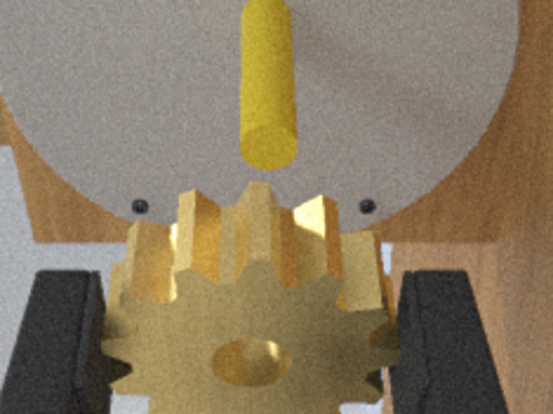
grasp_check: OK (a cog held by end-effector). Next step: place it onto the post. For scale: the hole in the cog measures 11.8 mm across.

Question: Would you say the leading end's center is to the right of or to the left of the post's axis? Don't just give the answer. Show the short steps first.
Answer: Leading end at (250, 286), post at (268, 148)
Gap along the axis ≈ 39.1 mm
Pushed straight on, it lands at (250, 132)
Its miss has a component of 17.8 px to the left
Scale that way ≈ 5.3 px/mm
Offset = 17.8 / 5.3 = 3.4 mm
Final answer: left

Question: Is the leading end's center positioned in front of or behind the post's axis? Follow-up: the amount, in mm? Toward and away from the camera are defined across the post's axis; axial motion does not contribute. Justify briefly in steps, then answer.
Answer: Leading end at (250, 286), post at (268, 148)
Gap along the axis ≈ 39.1 mm
Pushed straight on, it lands at (250, 132)
Its miss has a component of 16.1 px toward the viewer
Scale that way ≈ 4.19 px/mm
Offset = 16.1 / 4.19 = 3.8 mm
Final answer: 3.8 mm in front
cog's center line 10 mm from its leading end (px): (250, 335)
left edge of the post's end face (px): (239, 148)
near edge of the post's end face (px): (268, 124)
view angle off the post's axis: 39 degrees
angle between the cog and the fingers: 1 degree
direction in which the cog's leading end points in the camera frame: [0.00, -0.74, 0.68]
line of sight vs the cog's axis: 48 degrees
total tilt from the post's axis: 0 degrees
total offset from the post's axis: 5.1 mm
